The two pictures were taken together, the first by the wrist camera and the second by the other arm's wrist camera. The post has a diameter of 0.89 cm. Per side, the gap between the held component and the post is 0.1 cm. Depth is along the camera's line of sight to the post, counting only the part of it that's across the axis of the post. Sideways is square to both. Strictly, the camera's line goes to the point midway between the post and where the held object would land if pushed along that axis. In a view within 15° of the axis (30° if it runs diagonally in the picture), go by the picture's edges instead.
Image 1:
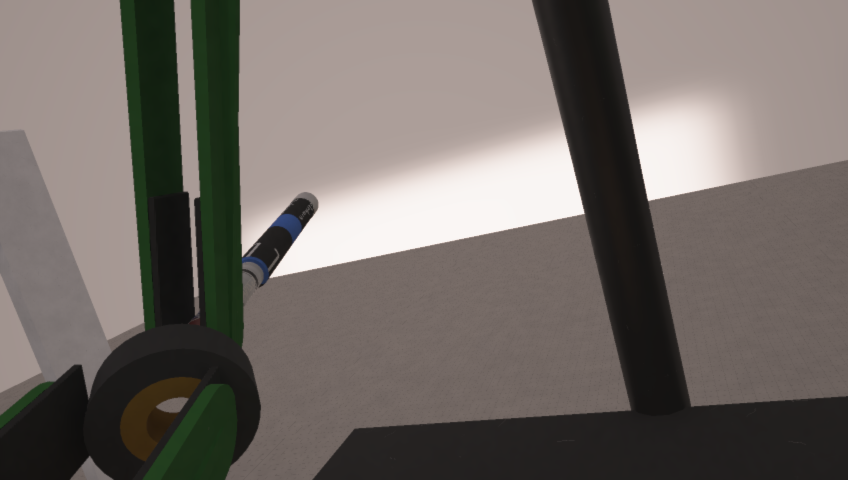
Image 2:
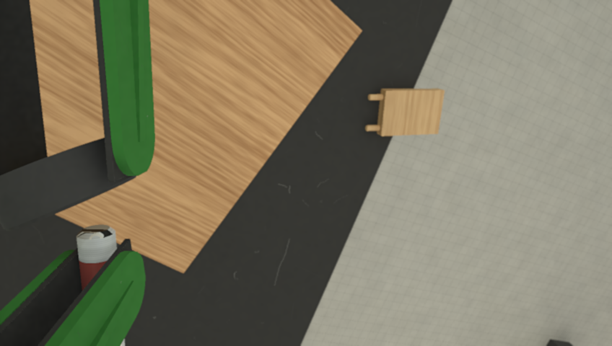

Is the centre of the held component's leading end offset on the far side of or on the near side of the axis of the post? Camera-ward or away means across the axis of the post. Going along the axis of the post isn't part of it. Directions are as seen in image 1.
Near side
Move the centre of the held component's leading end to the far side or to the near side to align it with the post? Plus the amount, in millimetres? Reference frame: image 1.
Far side, 2.6 mm
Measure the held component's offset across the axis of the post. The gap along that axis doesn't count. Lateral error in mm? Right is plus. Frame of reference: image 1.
3.2 mm
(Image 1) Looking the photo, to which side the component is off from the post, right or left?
Right
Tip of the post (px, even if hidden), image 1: (172, 372)
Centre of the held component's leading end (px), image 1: (176, 390)
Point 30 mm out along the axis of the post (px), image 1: (99, 463)
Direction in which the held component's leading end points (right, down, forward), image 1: [-0.38, -0.30, 0.87]
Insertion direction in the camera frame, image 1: [0.01, -0.32, 0.95]
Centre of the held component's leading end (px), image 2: (77, 201)
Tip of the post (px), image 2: (95, 228)
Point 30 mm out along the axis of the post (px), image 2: (84, 110)
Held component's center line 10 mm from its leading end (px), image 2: (58, 165)
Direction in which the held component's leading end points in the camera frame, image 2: [0.37, 0.91, 0.18]
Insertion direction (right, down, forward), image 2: [-0.02, 0.98, 0.21]
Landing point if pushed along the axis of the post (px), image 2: (79, 228)
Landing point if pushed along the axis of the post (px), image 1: (190, 372)
